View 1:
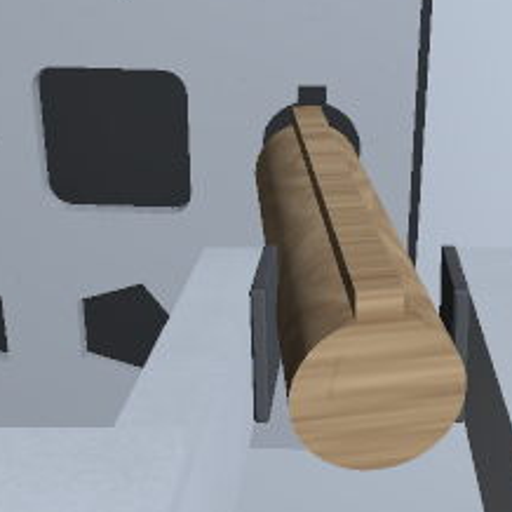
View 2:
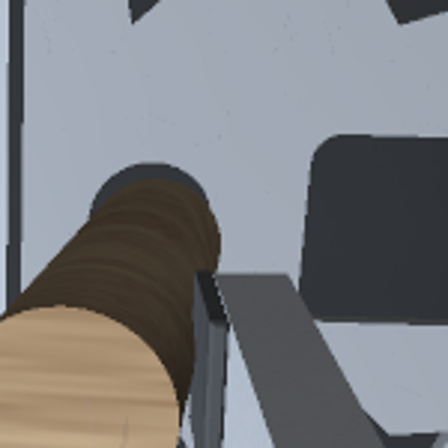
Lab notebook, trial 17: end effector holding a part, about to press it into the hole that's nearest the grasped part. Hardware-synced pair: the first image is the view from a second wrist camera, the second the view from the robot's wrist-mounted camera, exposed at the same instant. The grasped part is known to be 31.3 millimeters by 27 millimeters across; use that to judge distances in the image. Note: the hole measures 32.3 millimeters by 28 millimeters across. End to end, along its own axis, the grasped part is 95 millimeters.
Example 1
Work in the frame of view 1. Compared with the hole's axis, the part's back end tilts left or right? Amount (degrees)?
Right, 10.0 degrees

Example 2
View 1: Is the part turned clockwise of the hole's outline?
No.

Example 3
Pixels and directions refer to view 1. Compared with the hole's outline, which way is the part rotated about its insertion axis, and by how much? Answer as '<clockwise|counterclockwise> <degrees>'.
counterclockwise 1.9

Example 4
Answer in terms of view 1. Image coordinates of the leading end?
(307,172)

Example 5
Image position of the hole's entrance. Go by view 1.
(310,148)

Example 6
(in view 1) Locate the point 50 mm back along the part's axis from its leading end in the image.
(335,259)

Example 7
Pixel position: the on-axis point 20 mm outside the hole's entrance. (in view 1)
(306,173)

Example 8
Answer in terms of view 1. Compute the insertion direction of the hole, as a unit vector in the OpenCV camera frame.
[0.00, -0.33, 0.95]

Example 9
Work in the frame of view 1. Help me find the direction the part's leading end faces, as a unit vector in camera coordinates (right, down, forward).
[-0.17, -0.33, 0.93]

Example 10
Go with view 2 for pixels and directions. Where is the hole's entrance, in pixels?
(150,225)

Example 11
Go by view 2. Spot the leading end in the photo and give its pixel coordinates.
(155,244)

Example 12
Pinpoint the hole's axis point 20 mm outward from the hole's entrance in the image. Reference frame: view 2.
(156,245)

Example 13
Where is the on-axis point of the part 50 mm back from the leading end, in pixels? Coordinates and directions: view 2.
(119,311)

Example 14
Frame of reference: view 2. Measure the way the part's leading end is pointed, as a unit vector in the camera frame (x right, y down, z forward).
[0.17, -0.29, 0.94]

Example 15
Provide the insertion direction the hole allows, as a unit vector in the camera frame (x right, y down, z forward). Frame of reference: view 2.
[0.00, -0.30, 0.95]

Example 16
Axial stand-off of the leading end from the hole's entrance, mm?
18.8 mm

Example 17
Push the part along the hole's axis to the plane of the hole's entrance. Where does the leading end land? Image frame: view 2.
(149,225)

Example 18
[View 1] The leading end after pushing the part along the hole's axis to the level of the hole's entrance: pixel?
(311,148)

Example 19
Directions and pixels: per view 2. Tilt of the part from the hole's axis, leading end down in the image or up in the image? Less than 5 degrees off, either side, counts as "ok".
ok

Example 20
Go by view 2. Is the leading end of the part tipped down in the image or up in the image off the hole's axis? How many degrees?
Down, 0.4 degrees
